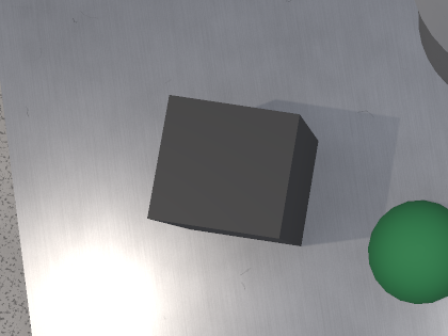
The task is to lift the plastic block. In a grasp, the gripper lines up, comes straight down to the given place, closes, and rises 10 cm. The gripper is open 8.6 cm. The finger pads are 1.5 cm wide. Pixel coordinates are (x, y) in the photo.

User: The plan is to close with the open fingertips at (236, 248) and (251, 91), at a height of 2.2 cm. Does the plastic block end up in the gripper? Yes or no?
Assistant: Yes
